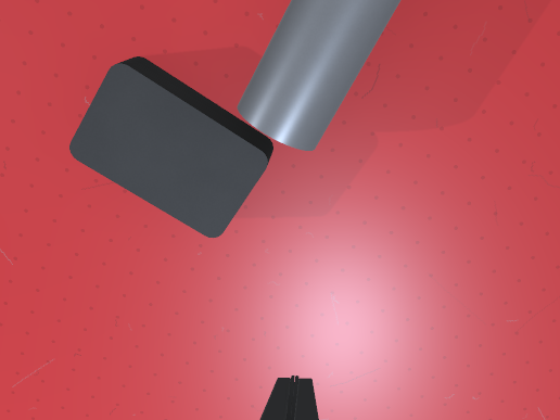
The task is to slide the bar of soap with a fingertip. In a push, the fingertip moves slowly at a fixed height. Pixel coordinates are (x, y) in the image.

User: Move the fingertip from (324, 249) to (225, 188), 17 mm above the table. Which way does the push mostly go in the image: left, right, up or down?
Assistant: left

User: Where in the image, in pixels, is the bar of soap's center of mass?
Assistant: (175, 148)

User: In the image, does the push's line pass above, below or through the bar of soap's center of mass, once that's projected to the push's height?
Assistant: Through it

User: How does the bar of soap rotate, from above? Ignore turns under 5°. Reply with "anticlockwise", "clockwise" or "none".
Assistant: none
